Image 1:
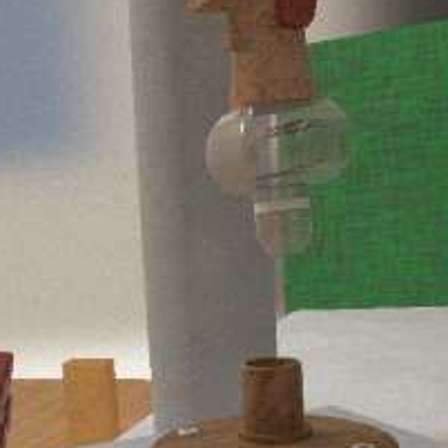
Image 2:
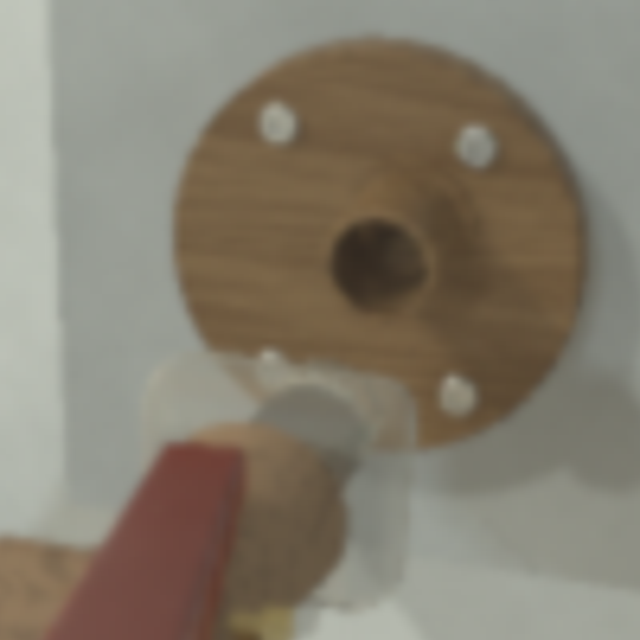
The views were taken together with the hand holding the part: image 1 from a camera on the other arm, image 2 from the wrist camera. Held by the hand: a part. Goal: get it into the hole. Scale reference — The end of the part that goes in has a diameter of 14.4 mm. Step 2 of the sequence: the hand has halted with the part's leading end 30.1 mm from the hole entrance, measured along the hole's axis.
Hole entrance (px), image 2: (378, 267)
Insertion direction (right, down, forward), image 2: [0.22, -0.45, 0.87]

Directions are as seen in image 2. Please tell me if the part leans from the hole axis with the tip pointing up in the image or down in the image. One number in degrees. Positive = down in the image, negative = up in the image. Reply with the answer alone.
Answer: 3

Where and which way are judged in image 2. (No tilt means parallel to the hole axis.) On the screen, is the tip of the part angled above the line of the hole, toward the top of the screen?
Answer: No
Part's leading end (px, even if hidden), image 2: (339, 397)

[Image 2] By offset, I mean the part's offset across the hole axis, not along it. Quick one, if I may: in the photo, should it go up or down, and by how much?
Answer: Up, 8 mm

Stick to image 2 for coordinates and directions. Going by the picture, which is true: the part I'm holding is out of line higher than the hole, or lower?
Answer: lower
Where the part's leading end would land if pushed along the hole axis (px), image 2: (389, 317)
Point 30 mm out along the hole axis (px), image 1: (265, 255)
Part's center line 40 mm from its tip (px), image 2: (247, 520)

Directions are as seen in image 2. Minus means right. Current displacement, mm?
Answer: -2 mm

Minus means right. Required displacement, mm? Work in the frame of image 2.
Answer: 2 mm
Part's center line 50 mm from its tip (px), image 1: (269, 62)
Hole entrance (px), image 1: (270, 362)
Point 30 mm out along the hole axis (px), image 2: (326, 342)
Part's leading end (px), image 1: (286, 254)
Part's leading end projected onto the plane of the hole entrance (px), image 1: (291, 365)
